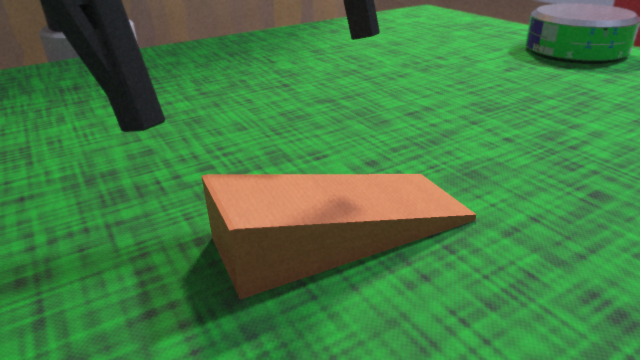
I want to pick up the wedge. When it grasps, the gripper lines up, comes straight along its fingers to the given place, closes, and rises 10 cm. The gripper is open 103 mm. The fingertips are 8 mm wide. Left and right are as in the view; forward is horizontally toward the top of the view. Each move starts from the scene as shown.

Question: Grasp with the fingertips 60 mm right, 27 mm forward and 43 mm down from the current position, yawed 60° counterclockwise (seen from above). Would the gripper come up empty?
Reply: Yes.

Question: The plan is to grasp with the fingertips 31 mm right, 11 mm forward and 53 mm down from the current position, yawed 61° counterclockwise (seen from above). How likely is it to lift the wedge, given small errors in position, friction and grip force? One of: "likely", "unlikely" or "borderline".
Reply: borderline

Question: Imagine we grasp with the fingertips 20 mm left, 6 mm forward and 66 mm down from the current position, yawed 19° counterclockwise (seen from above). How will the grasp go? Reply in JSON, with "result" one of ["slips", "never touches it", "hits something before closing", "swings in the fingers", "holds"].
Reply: {"result": "slips"}

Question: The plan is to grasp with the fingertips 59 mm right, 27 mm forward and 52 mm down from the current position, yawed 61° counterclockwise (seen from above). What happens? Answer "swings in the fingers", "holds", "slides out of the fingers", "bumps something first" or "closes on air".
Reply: closes on air

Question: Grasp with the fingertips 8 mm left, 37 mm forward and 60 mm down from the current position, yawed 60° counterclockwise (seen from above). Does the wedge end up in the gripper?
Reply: No

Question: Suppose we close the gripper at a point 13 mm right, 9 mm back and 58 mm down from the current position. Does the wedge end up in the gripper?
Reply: No.

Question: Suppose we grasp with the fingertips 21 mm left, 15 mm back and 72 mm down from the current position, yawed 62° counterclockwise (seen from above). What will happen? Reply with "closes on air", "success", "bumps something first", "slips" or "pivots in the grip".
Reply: bumps something first

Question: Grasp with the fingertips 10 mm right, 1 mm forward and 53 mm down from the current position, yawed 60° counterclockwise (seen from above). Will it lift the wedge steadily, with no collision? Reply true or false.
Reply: true

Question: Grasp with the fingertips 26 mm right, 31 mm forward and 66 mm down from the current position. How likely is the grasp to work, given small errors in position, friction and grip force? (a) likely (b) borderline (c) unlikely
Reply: c

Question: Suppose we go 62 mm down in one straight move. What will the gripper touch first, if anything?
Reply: Nothing

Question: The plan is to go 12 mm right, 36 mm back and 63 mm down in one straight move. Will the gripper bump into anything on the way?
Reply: Yes.

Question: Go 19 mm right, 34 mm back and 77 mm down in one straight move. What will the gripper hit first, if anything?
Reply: The wedge
